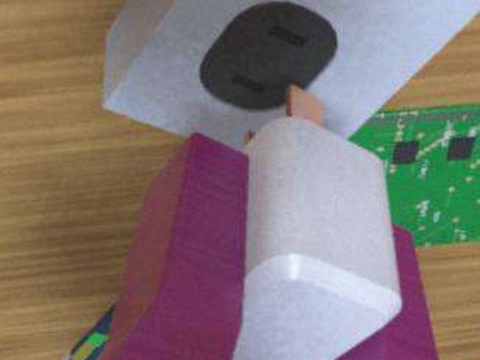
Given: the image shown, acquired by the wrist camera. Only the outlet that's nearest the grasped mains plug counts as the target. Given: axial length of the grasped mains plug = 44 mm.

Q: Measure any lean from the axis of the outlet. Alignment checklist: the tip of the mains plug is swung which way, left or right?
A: right
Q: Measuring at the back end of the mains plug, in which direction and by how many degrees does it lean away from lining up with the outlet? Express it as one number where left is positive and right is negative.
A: +5.6°
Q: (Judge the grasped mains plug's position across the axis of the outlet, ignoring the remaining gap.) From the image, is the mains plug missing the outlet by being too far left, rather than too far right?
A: No
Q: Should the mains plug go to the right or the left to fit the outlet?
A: It should go to the left.
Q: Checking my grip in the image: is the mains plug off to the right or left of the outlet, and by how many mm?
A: Right, 1.1 mm
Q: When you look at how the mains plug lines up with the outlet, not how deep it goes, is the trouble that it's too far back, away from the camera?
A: Yes
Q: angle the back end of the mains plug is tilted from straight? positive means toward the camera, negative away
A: +4.4°
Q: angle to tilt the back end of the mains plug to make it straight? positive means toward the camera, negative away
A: -4.4°
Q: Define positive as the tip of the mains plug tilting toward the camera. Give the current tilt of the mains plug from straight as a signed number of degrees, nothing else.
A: -4.4
